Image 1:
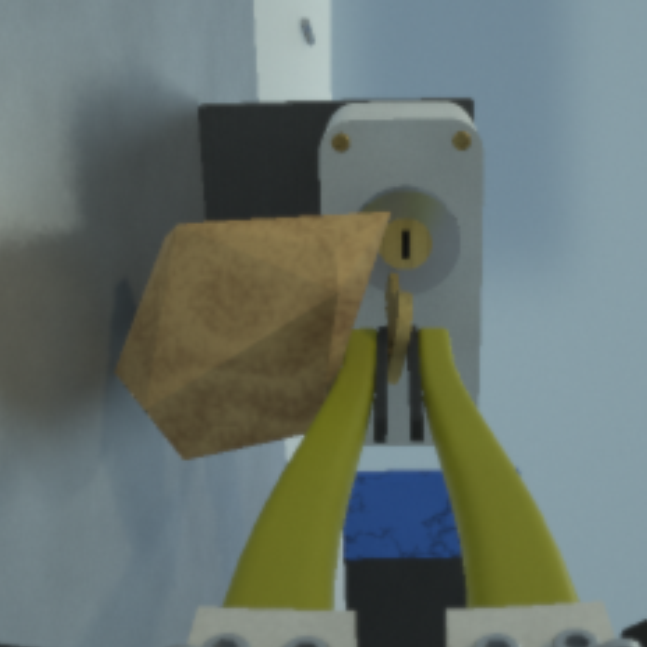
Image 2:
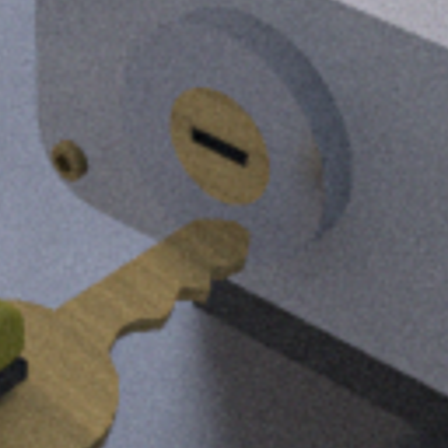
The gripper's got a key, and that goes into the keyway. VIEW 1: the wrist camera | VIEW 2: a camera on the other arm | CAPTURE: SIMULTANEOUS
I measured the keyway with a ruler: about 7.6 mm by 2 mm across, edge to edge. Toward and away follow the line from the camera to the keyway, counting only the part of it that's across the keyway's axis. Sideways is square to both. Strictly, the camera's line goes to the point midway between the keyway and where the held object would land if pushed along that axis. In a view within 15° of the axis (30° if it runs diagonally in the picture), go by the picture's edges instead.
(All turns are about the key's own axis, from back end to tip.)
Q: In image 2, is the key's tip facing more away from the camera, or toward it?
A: Away
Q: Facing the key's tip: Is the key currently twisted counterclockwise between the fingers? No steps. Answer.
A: Yes
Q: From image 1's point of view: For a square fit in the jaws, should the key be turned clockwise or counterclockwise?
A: Counterclockwise
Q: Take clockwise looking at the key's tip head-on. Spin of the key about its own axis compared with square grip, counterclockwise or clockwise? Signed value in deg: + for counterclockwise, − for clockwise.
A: 12
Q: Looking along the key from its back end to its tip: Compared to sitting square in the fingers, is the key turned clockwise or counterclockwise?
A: Clockwise
